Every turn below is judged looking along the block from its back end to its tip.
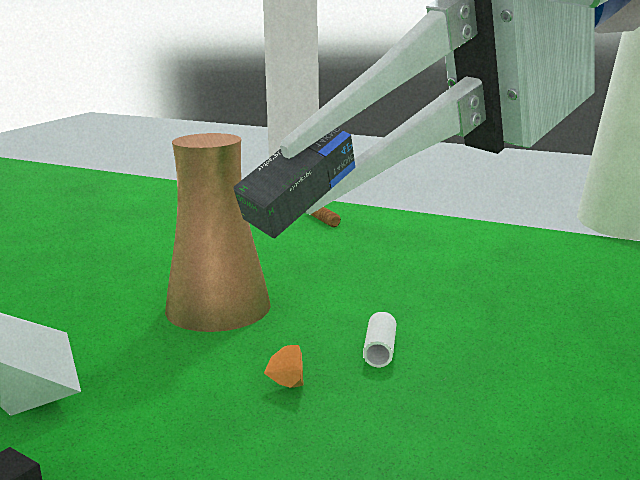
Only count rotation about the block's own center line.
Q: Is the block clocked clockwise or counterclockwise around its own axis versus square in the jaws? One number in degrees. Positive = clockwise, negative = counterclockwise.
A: -13
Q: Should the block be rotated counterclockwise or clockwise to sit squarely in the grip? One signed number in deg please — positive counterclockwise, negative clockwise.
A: -13
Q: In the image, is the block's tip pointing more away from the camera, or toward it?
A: Toward
